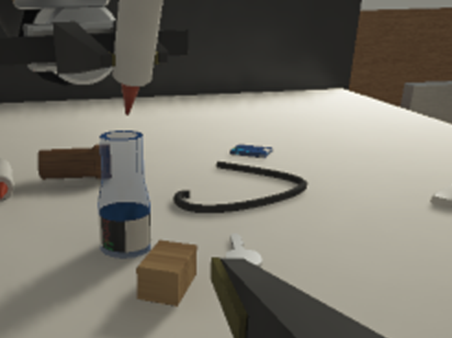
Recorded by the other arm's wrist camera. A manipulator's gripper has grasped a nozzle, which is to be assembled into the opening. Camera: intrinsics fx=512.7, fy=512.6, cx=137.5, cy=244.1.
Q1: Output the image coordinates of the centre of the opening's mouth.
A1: (121, 135)
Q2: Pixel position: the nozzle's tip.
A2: (127, 114)
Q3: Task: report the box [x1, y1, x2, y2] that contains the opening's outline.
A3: [105, 131, 136, 139]
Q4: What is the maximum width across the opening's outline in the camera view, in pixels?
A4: 31
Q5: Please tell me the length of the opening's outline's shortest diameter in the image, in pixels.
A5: 7
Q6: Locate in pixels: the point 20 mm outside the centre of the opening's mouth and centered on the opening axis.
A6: (119, 96)
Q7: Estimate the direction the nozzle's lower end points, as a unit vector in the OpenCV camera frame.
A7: [-0.12, 0.73, 0.67]
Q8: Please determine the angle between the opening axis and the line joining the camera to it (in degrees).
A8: 77
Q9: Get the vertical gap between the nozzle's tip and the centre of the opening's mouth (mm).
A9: 10.5
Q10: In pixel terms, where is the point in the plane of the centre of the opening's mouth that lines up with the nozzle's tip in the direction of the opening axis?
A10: (128, 133)
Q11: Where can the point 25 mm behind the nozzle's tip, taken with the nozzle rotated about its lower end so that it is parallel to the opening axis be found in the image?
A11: (125, 64)
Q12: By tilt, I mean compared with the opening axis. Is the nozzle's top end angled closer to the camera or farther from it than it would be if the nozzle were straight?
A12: It's angled closer to the camera.
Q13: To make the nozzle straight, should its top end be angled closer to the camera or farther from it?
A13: It should be angled farther from the camera.
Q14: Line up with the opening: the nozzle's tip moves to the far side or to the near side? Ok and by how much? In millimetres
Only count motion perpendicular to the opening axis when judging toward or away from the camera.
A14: Can't tell exactly from this view: somewhere between 15.0 mm to the near side and 2.0 mm to the far side. I'd look again from closer, or from another side.
